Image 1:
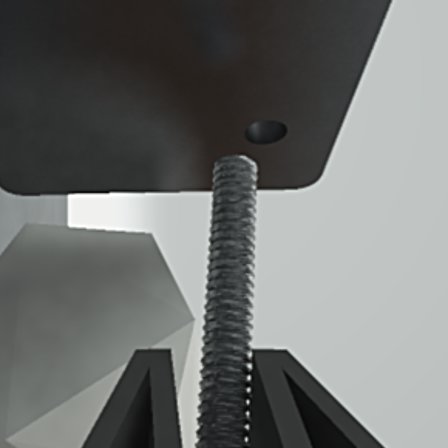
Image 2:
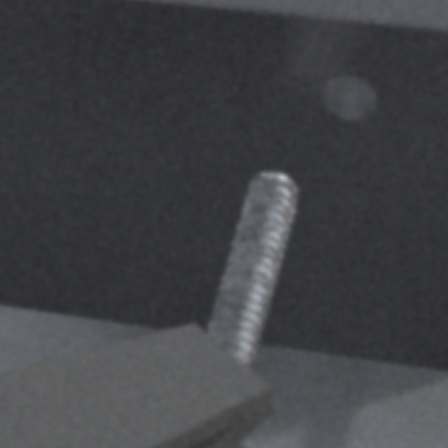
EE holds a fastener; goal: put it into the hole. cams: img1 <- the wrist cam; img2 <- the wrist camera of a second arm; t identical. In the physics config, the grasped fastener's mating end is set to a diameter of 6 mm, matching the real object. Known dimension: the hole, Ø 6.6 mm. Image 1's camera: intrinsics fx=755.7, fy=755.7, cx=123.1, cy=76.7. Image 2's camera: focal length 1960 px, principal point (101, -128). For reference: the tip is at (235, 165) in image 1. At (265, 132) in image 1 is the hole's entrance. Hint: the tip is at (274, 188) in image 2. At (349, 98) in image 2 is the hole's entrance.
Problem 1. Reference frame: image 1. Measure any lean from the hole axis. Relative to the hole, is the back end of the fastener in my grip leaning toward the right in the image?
No
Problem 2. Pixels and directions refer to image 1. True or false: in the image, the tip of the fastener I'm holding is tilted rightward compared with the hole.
True
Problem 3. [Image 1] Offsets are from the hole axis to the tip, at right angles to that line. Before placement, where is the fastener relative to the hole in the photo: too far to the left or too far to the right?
It's too far to the left.
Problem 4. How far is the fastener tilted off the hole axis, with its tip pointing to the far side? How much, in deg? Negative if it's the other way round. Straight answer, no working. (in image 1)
3
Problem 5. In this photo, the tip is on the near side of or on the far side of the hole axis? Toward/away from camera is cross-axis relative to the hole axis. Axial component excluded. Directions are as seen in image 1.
near side
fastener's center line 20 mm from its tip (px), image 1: (228, 305)
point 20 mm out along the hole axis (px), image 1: (286, 254)
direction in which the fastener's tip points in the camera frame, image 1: [0.13, -0.77, 0.63]
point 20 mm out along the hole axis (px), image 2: (319, 205)
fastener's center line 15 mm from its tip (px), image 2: (246, 288)
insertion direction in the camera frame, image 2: [0.27, -0.51, 0.82]
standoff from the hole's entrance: 10.2 mm
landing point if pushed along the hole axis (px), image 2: (291, 134)
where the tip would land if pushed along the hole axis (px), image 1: (227, 105)
